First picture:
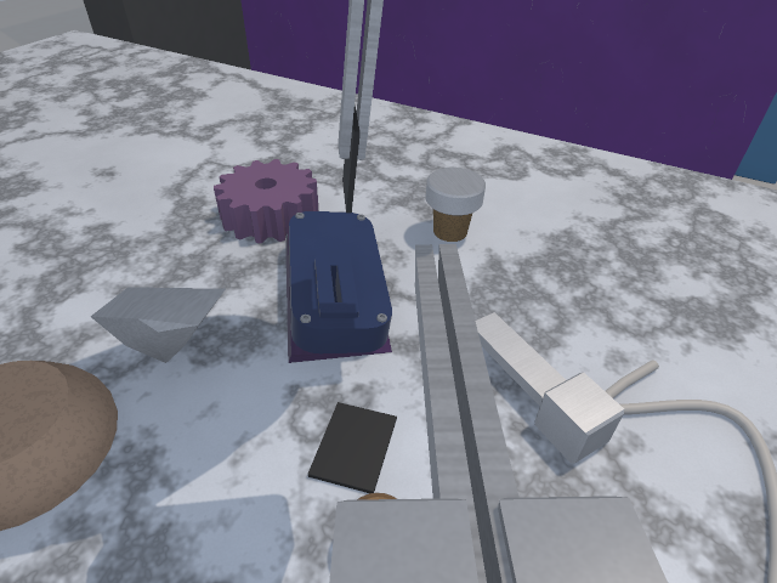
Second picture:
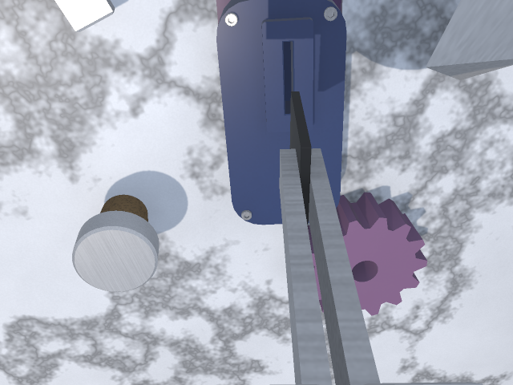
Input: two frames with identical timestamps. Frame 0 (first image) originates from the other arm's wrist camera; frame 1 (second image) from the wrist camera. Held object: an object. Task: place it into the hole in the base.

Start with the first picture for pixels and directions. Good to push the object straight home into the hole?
Not yet. Move the object 1.0 mm left and 0.7 mm closer to the camera. Then slide it straight in.
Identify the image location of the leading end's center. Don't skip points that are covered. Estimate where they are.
(346, 196)
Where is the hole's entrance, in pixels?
(336, 282)
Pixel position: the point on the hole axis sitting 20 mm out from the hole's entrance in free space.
(339, 245)
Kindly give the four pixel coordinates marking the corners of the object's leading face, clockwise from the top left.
(342, 180), (347, 180), (351, 213), (346, 213)
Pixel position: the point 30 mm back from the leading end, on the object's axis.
(354, 122)
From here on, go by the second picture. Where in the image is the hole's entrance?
(288, 79)
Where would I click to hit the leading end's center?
(294, 135)
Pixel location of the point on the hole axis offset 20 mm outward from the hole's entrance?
(292, 100)
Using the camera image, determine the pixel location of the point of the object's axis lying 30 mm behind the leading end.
(303, 194)
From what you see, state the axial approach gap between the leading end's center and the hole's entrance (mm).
43.3 mm
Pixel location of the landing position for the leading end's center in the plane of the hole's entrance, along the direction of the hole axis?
(285, 81)
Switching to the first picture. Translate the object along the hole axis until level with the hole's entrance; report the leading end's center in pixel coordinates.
(338, 281)
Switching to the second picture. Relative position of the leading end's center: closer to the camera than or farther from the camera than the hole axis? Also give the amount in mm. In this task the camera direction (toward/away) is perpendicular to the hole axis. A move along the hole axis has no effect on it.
Farther, 0.4 mm
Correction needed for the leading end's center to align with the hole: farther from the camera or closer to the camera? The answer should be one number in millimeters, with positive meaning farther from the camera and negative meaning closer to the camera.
-0.4
